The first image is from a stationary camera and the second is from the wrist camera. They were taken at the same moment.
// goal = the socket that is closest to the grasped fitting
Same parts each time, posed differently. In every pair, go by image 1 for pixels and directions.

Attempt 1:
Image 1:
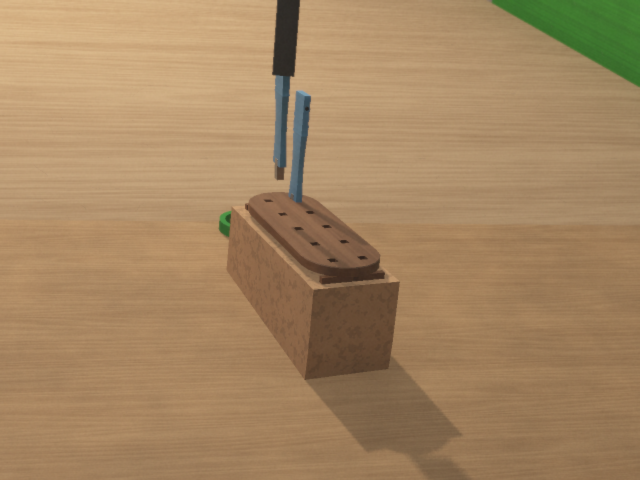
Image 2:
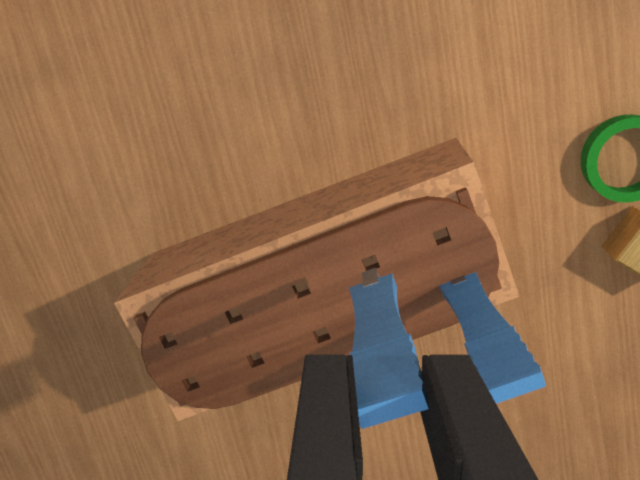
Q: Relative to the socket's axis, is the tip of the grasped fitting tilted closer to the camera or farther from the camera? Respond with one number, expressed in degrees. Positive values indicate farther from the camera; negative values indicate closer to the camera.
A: 2
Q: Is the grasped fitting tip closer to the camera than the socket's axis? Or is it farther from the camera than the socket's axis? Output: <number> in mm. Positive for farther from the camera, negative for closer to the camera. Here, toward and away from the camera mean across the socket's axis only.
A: -1.4
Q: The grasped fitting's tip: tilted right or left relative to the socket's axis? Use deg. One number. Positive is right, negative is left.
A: 2
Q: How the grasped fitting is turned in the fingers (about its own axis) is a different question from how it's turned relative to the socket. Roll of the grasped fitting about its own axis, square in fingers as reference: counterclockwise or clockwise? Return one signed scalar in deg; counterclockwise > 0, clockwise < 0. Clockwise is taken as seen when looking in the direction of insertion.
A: 20
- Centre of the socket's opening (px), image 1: (282, 214)
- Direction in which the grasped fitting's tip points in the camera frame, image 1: [-0.05, 0.92, 0.39]

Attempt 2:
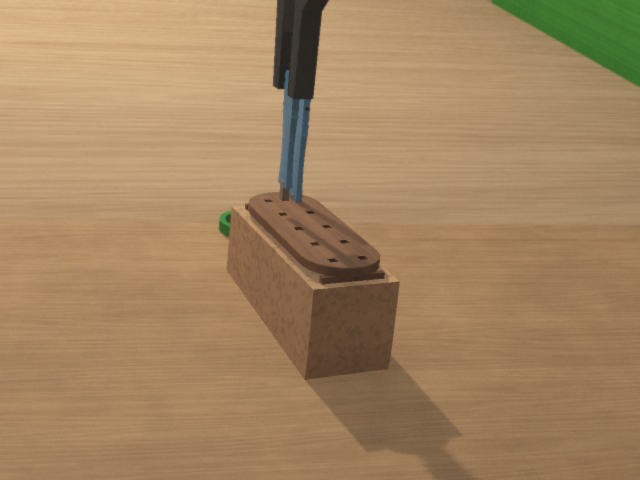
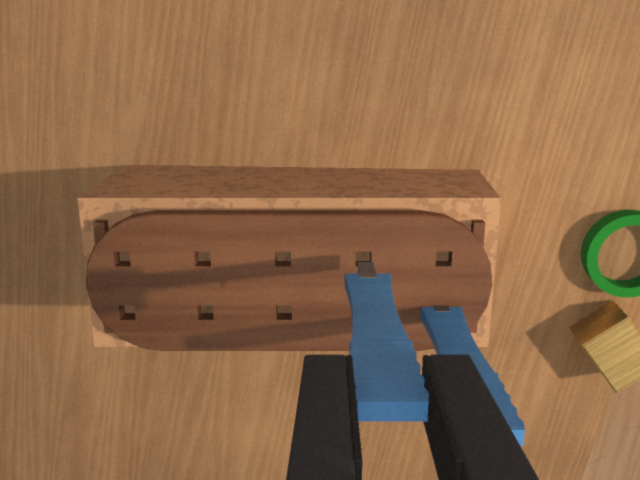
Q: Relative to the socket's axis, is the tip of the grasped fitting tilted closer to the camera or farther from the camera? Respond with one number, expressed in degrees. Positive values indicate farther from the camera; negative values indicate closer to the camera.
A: 0
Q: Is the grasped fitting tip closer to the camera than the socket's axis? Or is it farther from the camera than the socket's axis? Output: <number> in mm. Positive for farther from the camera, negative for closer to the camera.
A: 0.0
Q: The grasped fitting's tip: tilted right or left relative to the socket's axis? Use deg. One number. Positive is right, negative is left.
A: 0
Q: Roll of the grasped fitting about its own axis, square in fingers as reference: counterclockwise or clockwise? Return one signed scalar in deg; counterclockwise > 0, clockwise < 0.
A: 0
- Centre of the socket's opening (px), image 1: (282, 214)
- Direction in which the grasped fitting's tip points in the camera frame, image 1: [-0.08, 0.93, 0.36]

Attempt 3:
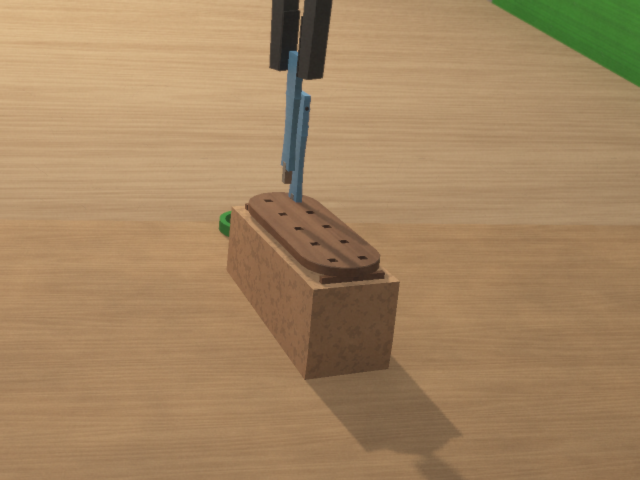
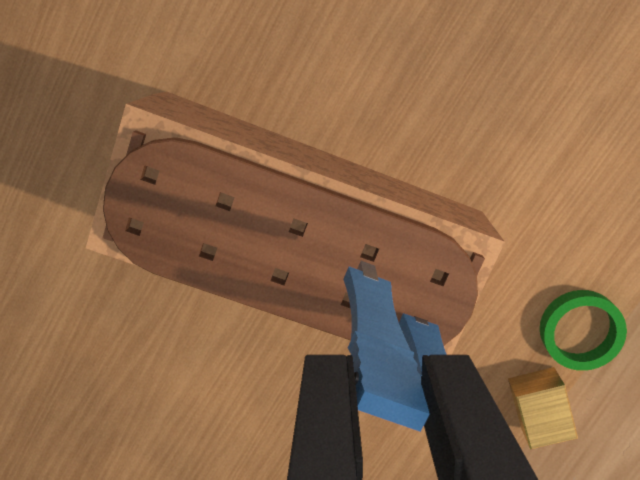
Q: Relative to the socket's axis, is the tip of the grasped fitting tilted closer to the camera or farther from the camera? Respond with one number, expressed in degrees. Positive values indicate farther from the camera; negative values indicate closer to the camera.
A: 0
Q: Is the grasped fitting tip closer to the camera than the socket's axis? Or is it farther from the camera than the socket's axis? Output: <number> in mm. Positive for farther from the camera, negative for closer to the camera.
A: -2.9
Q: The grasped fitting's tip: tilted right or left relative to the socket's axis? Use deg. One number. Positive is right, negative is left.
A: 0
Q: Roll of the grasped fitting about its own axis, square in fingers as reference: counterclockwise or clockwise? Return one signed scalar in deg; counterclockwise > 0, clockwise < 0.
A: -22
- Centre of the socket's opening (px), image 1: (282, 214)
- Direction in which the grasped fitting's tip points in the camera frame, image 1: [-0.09, 0.93, 0.36]
